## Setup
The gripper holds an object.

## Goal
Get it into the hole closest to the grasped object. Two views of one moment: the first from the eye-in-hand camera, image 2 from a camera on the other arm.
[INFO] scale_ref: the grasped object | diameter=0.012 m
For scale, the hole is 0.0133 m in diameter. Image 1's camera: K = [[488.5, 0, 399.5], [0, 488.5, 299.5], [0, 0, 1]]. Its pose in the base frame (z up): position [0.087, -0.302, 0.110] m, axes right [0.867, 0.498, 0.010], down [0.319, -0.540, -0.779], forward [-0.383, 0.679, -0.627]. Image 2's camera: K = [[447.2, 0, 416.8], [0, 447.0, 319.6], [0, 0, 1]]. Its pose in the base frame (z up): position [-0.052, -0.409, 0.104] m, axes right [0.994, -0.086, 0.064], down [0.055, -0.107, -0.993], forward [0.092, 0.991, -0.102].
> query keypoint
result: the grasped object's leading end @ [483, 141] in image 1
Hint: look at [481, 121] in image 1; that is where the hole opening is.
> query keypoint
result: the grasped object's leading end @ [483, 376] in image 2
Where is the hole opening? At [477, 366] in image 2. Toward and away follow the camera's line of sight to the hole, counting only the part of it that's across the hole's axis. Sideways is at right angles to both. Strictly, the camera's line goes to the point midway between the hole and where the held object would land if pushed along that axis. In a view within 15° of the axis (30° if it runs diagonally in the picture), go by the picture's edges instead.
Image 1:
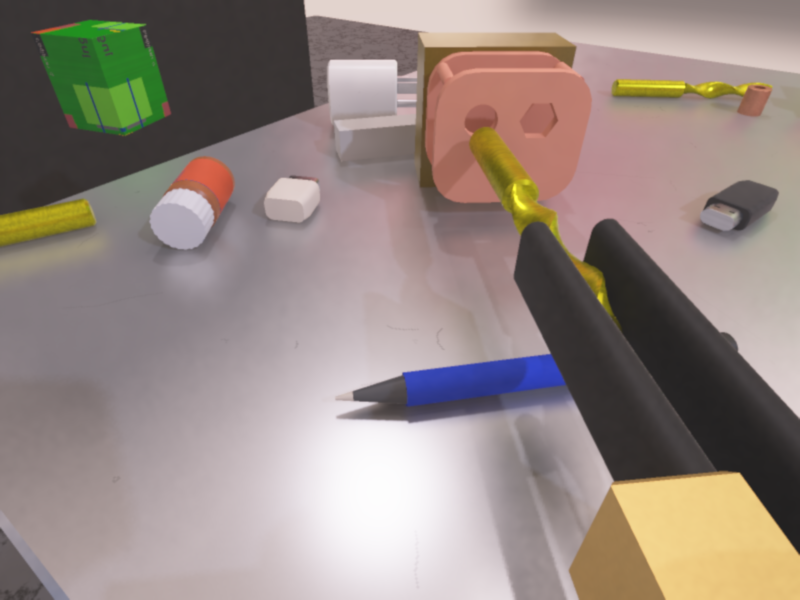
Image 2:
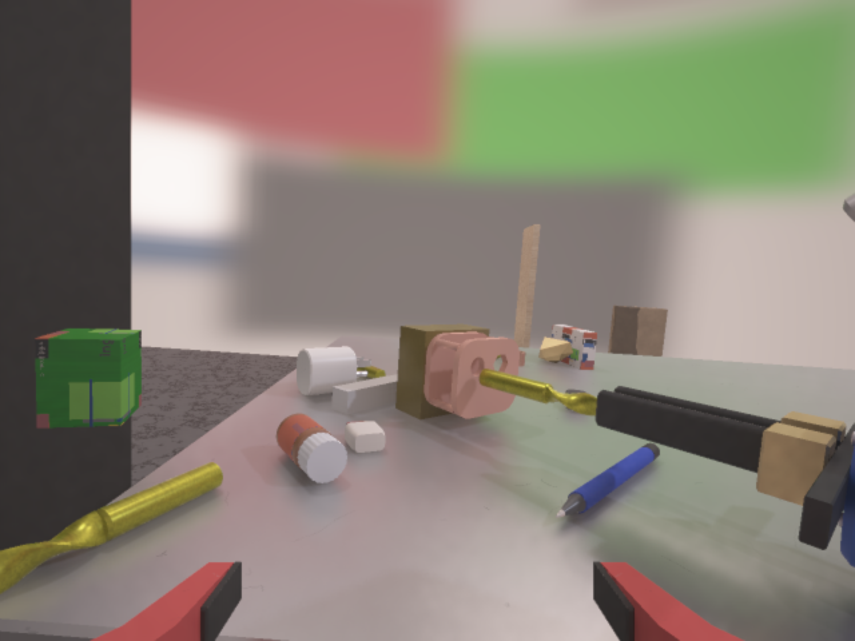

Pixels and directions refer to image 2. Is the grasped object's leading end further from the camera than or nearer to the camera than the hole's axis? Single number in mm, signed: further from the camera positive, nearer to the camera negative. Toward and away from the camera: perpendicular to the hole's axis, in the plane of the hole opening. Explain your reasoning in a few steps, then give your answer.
Image 2: leading end at [483, 376], hole at [477, 366]
Image 1: leading end at [483, 141], hole at [481, 121]
Let g be the gap along the axis, d the offset away from image 2's camera, and s the offset downward in image 2
s ≈ 5.4 mm
In image 2 it looks 5.5 mm out along the axis: 0.74 g + 0.67 d - 0.01 s = 5.5
In image 1 it looks -2.9 mm across the axis (right is positive): 0.64 d - 0.77 s = -2.9
Solving: g = 5.7 mm, d = 2.0 mm
Answer: 2.0

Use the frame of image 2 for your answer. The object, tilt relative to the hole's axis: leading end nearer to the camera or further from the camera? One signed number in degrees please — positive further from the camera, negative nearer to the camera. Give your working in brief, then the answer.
Leading end at [483, 376]
50 mm back along its center line: [548, 394]
If it were straight, that would be at [546, 395]
The difference has a component of 1.9 px further from the camera
At about 0.98 px/mm, that's 1.9 / 0.98 = 1.9 mm
Its back end leans asin(1.9 / 50) = 2° that way, so its leading end points nearer to the camera
Answer: -2

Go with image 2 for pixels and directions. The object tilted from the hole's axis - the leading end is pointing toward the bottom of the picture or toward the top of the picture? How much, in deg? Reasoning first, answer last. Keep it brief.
Leading end at [483, 376]
50 mm back along its center line: [548, 394]
If it were straight, that would be at [546, 395]
The difference has a component of 1.9 px toward the top of the picture
At about 1.72 px/mm, that's 1.9 / 1.72 = 1.1 mm
Its back end leans asin(1.1 / 50) = 1° that way, so its leading end points toward the bottom of the picture
Answer: Down, 1 degree
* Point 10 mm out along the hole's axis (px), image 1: [486, 130]
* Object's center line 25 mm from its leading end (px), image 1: [500, 166]
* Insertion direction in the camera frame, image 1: [-0.06, -0.63, 0.78]
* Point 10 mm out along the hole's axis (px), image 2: [488, 369]
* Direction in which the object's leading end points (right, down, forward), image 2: [-0.65, -0.11, 0.75]
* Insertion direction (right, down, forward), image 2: [-0.62, -0.12, 0.78]
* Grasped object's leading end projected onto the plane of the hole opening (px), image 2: [477, 375]
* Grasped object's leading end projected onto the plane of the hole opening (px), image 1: [480, 135]

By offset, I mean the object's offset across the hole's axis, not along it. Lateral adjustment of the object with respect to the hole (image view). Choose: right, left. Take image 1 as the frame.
Right

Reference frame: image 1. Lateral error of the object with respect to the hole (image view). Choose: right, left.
Left
